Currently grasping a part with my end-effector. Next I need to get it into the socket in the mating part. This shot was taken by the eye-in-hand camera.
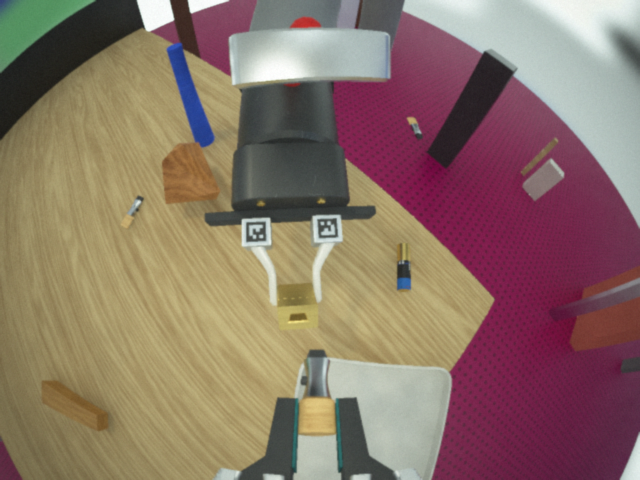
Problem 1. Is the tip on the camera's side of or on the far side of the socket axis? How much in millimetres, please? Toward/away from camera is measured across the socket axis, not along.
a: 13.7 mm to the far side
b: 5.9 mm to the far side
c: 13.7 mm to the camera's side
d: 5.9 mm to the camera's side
b
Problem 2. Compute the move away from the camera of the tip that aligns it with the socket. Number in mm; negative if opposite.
-5.9
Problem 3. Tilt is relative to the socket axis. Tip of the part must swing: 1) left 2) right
1
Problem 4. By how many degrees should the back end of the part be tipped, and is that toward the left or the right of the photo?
8.3°, toward the right.
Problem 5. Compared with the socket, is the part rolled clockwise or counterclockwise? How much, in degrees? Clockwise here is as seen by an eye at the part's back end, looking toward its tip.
0.0°
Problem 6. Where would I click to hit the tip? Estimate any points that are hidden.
(316, 352)
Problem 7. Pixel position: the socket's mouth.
(298, 317)
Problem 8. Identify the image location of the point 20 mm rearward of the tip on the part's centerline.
(316, 385)
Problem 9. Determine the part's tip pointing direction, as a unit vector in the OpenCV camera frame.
[-0.01, -0.42, 0.91]
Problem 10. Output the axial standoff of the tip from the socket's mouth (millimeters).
23.3
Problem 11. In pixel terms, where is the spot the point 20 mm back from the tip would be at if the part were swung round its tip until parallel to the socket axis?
(323, 383)
